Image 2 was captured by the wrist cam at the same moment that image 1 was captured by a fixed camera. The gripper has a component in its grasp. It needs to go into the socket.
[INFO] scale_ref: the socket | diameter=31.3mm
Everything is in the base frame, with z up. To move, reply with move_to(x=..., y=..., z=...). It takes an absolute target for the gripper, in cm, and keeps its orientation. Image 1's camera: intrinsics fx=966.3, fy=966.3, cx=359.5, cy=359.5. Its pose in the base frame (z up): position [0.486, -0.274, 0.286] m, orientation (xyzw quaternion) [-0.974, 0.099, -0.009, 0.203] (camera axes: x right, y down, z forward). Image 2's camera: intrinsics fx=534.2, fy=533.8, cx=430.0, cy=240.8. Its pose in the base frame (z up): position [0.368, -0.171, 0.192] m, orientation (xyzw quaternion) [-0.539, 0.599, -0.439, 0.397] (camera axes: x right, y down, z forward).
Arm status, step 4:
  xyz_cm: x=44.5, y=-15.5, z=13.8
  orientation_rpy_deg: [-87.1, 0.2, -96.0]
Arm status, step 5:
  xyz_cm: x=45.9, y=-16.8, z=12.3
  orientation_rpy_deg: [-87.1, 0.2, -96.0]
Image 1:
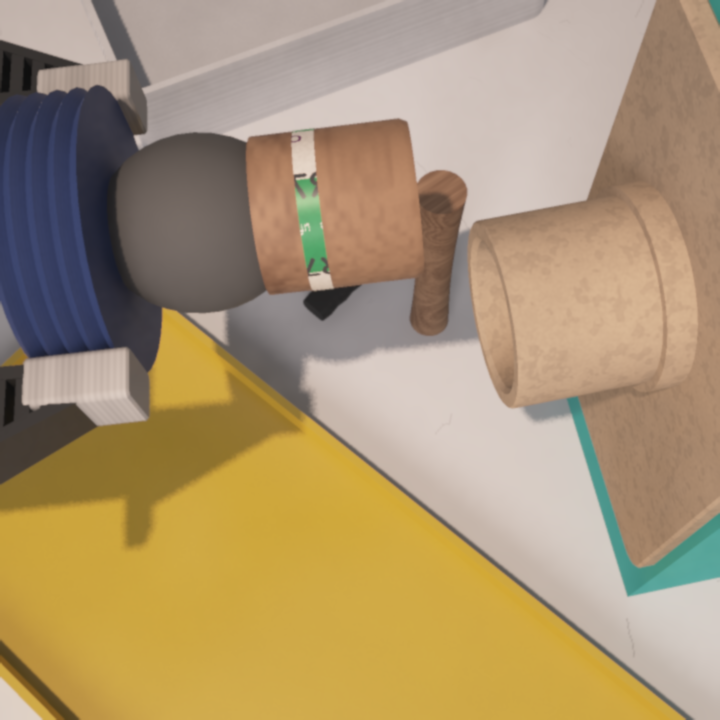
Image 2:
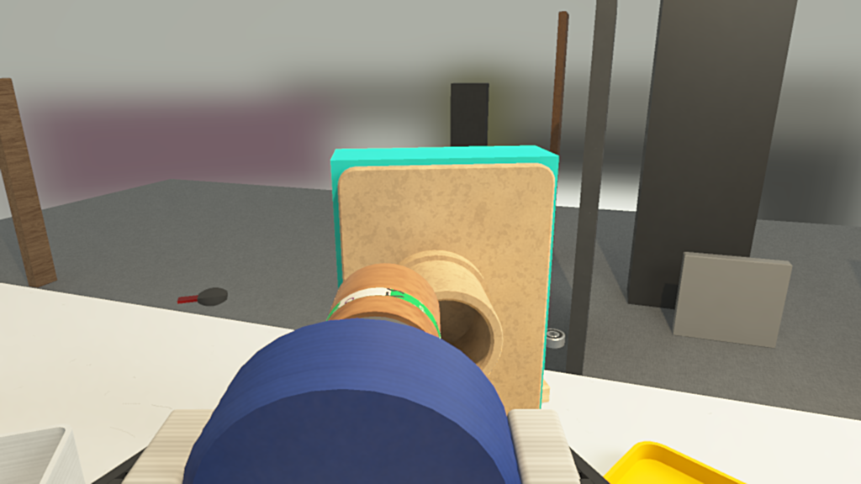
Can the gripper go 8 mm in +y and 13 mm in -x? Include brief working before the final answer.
Now at x=45.9, y=-16.8, z=12.3
Move by x=-1.3, y=0.8, z=0.0
x: 45.9 - 1.3 = 44.6
y: -16.8 + 0.8 = -16.0
z: 12.3 + 0.0 = 12.3
Answer: move_to(x=44.6, y=-16.0, z=12.3)
